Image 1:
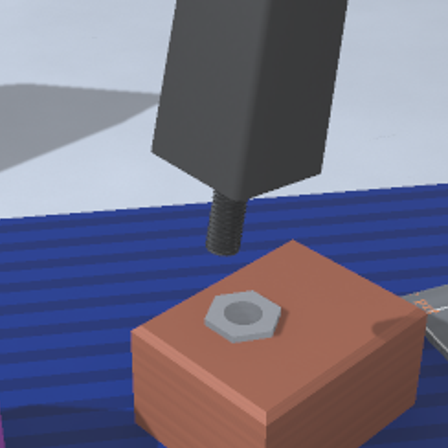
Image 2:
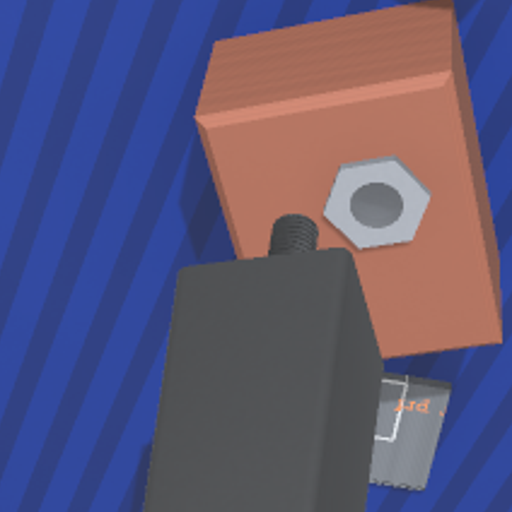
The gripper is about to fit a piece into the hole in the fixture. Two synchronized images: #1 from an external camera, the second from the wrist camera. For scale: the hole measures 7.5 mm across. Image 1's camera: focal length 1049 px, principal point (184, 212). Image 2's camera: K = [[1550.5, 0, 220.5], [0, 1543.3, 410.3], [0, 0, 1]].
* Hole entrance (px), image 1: (243, 313)
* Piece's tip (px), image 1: (222, 248)
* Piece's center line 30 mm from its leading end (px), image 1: (249, 82)
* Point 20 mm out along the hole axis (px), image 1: (245, 225)
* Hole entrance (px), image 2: (376, 205)
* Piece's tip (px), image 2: (295, 230)
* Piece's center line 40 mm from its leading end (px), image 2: (261, 474)
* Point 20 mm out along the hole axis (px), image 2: (370, 286)
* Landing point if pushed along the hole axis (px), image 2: (309, 135)
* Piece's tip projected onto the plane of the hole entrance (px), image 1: (220, 359)
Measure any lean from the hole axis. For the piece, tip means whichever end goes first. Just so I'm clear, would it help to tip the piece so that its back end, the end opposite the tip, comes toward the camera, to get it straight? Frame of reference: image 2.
Yes
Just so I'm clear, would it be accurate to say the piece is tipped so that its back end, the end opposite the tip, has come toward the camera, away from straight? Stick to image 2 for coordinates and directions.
No
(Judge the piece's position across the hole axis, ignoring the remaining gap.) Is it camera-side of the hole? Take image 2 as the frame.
Yes.
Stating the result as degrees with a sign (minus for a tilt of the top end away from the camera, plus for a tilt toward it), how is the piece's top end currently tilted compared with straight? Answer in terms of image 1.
-4°
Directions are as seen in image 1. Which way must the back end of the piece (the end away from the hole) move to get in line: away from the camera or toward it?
Toward it
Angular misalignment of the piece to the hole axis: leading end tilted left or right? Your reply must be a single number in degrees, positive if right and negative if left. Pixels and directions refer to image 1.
-7
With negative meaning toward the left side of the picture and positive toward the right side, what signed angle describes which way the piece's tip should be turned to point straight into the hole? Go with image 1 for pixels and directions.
+7°
